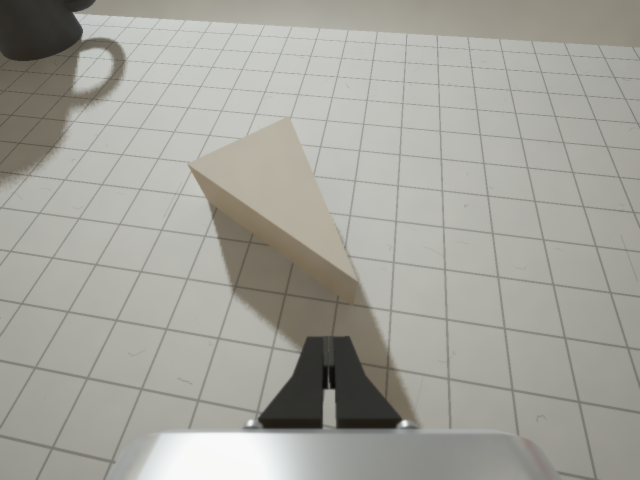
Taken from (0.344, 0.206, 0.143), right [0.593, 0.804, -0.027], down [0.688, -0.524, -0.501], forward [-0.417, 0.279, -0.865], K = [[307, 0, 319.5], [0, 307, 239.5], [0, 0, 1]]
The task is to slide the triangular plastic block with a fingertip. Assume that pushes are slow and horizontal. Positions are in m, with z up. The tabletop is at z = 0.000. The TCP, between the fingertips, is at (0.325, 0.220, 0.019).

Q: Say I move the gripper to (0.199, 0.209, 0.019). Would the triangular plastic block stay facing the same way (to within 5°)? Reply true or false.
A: true

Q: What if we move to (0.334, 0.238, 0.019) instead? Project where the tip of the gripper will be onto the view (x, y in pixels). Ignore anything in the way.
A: (378, 338)

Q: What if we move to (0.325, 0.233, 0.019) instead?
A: (354, 326)

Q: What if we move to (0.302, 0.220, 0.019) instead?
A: (295, 300)

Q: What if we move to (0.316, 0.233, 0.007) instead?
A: (340, 317)

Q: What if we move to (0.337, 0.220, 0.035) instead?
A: (349, 366)
